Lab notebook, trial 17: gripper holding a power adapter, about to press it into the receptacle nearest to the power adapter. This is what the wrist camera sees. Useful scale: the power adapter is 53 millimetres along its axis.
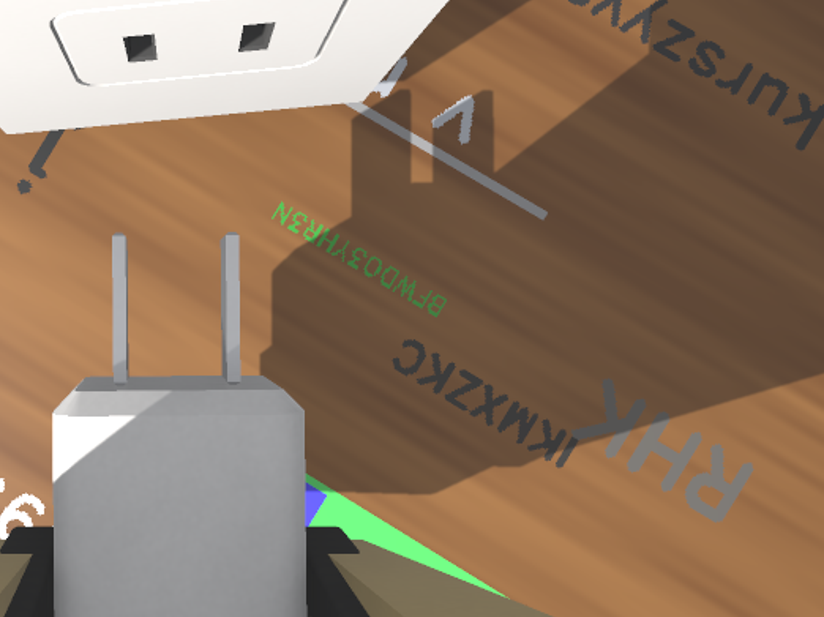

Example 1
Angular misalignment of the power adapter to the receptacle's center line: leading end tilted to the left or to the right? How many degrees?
right, 4 degrees
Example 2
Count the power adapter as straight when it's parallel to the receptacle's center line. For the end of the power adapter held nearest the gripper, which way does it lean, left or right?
left
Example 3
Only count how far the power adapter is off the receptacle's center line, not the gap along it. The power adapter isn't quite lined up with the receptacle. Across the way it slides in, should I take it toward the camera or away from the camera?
toward
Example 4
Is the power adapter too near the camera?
No
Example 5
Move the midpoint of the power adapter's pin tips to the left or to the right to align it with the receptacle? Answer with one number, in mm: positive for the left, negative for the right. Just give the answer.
-4.4
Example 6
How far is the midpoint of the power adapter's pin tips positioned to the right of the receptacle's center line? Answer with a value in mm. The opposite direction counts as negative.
-4.4
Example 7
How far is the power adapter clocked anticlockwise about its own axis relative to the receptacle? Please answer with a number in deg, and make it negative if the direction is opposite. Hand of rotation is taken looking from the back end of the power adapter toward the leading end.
-3
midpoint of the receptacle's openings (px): (198, 43)
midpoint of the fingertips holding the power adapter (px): (177, 593)
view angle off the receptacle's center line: 70 degrees
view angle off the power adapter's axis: 85 degrees
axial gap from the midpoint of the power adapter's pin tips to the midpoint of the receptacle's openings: 20.3 mm
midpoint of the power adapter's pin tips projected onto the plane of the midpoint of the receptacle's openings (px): (160, 61)
